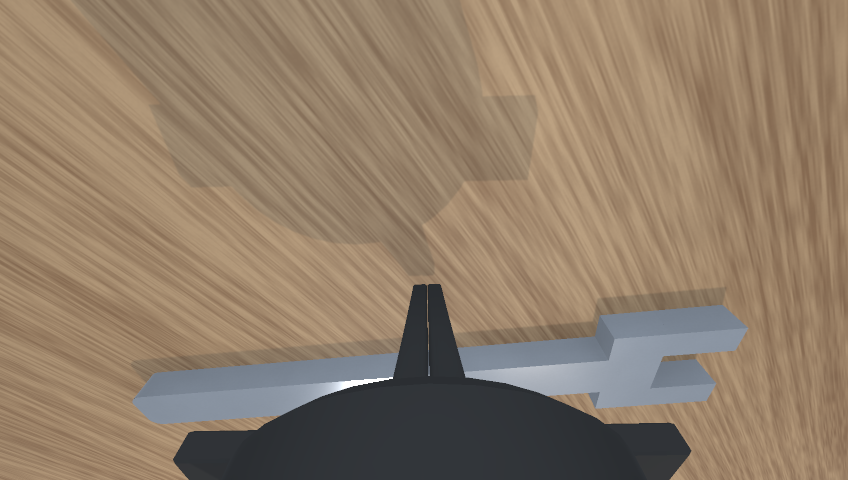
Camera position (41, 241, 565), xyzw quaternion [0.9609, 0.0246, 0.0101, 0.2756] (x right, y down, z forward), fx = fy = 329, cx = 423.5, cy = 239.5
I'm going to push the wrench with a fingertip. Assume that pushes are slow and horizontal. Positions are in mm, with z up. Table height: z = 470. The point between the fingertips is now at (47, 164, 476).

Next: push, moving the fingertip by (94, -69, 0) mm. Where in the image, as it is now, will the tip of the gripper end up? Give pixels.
(616, 409)

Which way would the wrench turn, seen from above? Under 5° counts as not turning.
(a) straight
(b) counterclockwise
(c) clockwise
c

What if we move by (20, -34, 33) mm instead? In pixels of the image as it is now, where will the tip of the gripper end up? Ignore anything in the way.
(482, 440)
